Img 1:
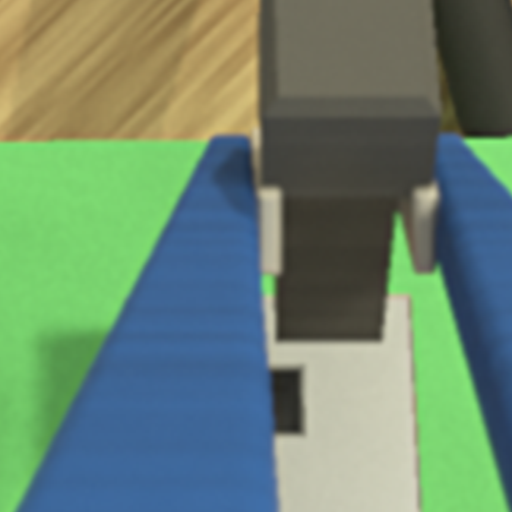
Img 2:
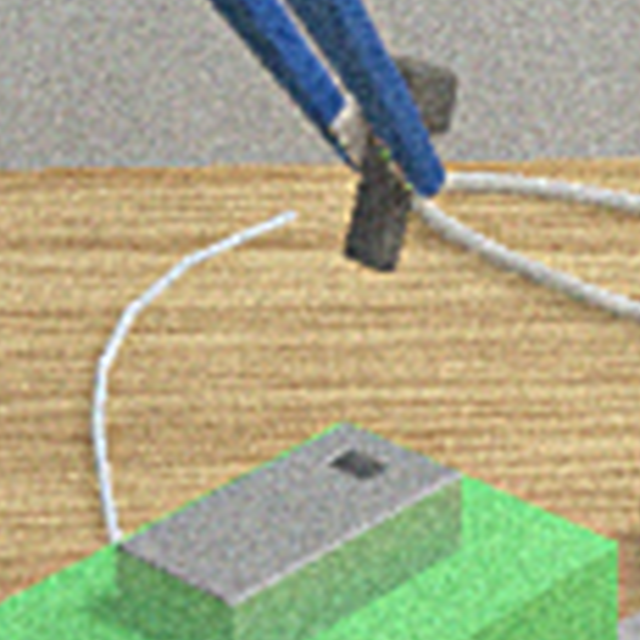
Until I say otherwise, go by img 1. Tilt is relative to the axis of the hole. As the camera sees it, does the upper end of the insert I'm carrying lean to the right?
No
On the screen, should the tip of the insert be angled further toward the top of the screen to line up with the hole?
Yes
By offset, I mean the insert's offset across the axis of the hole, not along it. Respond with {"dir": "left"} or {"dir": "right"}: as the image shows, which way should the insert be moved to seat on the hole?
{"dir": "left"}
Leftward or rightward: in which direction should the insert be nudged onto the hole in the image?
Leftward
